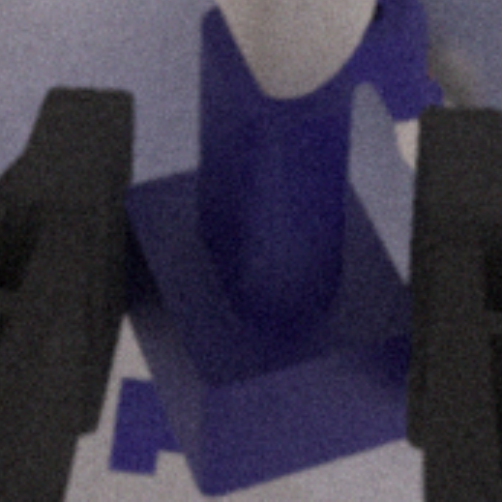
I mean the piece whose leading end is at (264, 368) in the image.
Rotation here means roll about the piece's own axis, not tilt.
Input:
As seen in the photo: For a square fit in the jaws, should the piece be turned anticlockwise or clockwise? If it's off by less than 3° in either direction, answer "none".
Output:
clockwise
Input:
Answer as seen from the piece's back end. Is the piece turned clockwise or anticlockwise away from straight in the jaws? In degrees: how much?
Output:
24° anticlockwise
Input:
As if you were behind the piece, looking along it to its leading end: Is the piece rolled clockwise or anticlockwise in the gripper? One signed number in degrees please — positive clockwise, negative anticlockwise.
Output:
-24
